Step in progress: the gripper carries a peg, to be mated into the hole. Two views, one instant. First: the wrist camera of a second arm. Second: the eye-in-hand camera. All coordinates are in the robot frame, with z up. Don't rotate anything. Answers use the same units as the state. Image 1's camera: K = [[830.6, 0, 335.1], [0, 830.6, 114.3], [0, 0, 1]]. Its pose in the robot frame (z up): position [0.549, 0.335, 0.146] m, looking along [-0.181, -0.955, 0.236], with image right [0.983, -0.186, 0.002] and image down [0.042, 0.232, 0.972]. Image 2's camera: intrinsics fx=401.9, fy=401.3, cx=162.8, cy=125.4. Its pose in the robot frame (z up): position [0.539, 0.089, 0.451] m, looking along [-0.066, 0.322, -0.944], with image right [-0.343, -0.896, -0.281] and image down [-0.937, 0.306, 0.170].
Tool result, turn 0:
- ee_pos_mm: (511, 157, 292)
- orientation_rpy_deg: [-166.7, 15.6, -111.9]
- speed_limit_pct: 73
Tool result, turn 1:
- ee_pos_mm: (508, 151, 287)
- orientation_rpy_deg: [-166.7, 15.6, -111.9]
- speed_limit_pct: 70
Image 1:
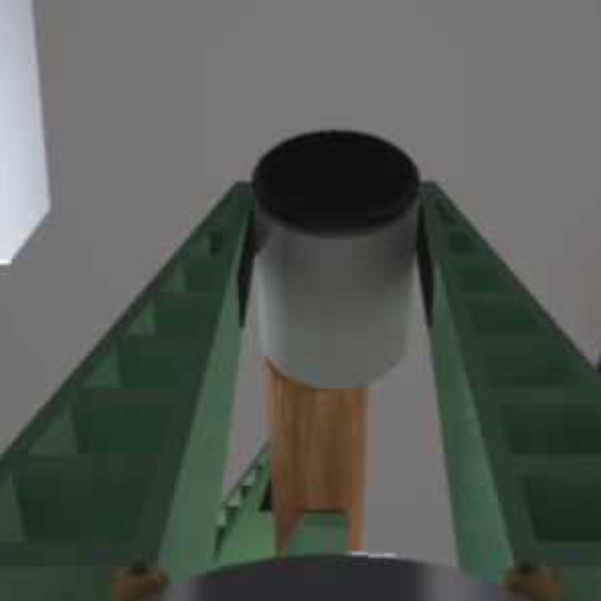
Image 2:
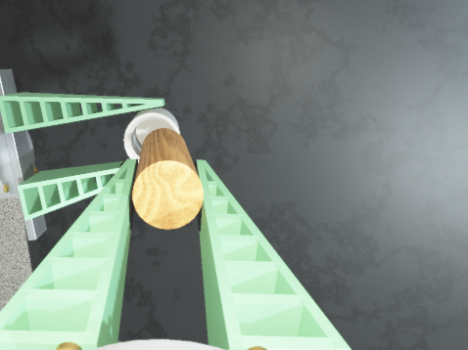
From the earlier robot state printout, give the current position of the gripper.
(508, 151, 287)
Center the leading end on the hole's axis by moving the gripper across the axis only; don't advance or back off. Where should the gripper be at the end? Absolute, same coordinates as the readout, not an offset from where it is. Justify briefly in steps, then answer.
Now at (508, 151, 287)
Move by (5, 5, 2)
x: 508 + 5 = 513
y: 151 + 5 = 156
z: 287 + 2 = 289
Final answer: (513, 156, 289)
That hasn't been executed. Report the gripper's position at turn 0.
(511, 157, 292)
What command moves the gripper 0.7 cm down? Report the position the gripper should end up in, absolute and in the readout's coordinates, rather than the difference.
(508, 151, 280)
